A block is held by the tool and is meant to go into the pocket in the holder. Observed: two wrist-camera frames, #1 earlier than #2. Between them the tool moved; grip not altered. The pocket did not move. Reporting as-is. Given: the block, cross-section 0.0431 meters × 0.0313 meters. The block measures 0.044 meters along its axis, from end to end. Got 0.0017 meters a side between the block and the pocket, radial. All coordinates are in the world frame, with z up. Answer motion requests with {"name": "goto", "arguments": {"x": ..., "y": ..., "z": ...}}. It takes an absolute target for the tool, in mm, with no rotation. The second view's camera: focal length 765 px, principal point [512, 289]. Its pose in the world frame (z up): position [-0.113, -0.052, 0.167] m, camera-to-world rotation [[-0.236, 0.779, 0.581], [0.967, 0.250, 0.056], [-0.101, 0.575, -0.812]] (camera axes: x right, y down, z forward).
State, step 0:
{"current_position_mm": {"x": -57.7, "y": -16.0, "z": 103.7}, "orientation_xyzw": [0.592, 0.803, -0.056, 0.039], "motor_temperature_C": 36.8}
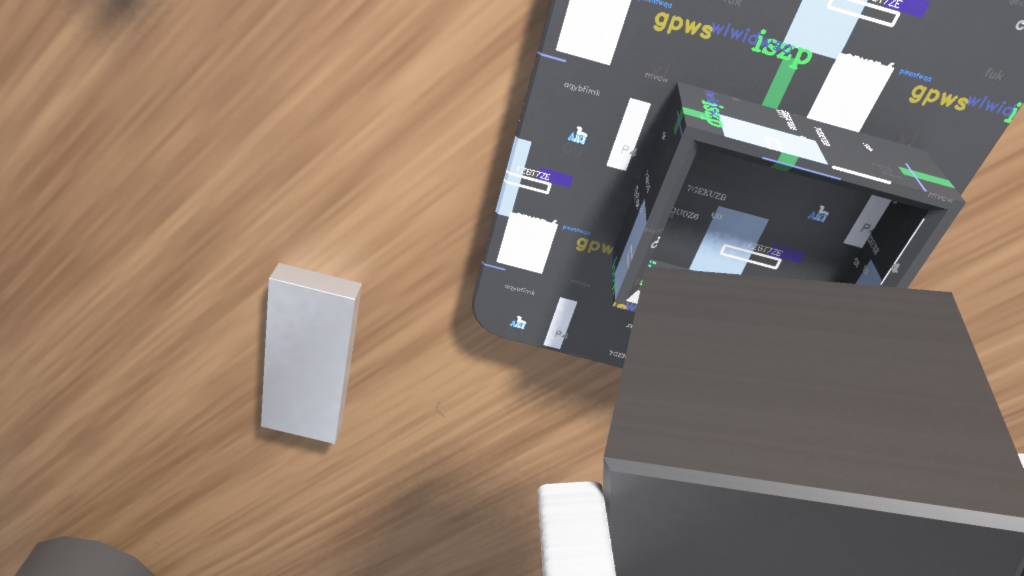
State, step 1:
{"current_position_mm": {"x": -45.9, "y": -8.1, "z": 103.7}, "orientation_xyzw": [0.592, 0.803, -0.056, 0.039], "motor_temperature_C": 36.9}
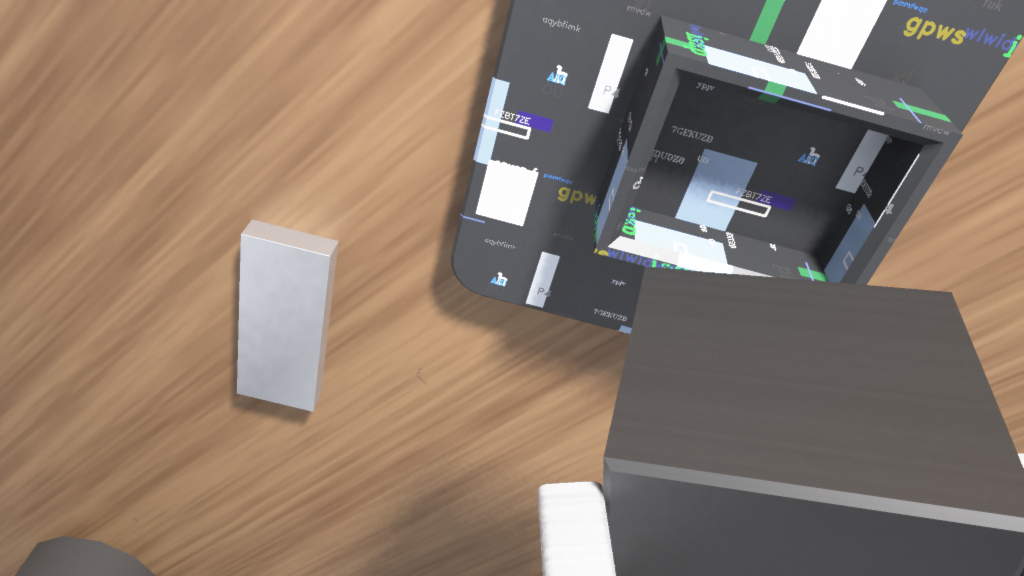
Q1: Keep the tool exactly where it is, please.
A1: {"name": "goto", "arguments": {"x": -45.9, "y": -8.1, "z": 103.7}}
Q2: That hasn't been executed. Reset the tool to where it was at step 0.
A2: {"name": "goto", "arguments": {"x": -57.7, "y": -16.0, "z": 103.7}}
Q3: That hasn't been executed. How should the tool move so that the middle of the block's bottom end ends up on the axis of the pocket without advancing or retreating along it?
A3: {"name": "goto", "arguments": {"x": -55.5, "y": -8.1, "z": 103.7}}
